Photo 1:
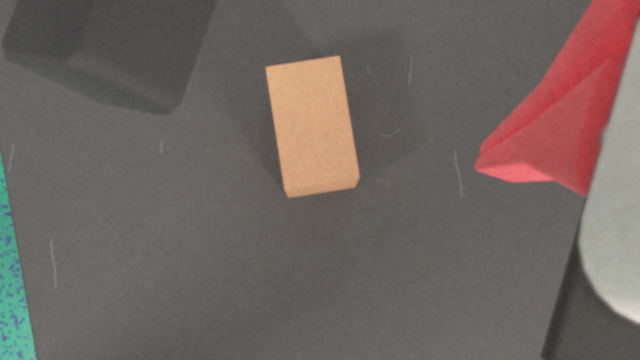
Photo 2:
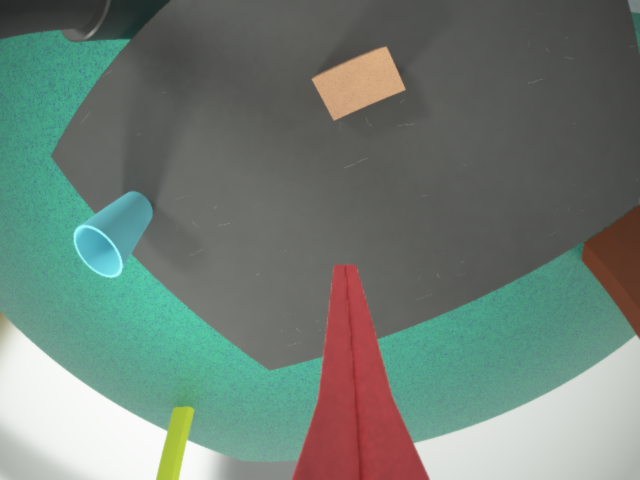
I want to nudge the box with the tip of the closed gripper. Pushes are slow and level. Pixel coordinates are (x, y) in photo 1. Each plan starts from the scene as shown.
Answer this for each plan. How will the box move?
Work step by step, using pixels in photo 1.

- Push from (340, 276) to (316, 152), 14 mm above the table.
Center of mass: (312, 130)
The line of the push goes through the center of mass.
That leaves almost no lever to turn it.
Answer: It slides along with almost no turn.

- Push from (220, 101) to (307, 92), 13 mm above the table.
Center of mass: (312, 130)
Looking along the push, its line passes 25 mm left of the center of mass.
Pushing on the left turns it clockwise.
Answer: It slides, and turns clockwise by about 35° (seen from above).

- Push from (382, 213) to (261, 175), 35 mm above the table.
Center of mass: (312, 130)
Looking along the push, its line passes 33 mm left of the center of mass.
Pushing on the left turns it clockwise.
Answer: It slides, and turns clockwise by about 25° (seen from above).

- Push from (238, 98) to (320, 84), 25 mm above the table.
Center of mass: (312, 130)
Looking along the push, its line passes 25 mm left of the center of mass.
Pushing on the left turns it clockwise.
Answer: It slides, and turns clockwise by about 45° (seen from above).

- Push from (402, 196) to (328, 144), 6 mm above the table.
Center of mass: (312, 130)
Looking along the push, its line passes 2 mm right of the center of mass.
The fingertip meets that side 45° from head-on, so it slides along it, and the force ends up left of the center of mass.
That turns it clockwise.
Answer: It slides, and turns clockwise by about 25° (seen from above).

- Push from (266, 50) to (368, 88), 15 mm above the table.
Center of mass: (312, 130)
Looking along the push, its line passes 36 mm left of the center of mass.
Pushing on the left turns it clockwise.
Answer: It slides, and turns clockwise by about 25° (seen from above).

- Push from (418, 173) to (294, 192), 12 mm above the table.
Center of mass: (312, 130)
Looking along the push, its line passes 32 mm left of the center of mass.
Pushing on the left turns it clockwise.
Answer: It slides, and turns clockwise by about 45° (seen from above).
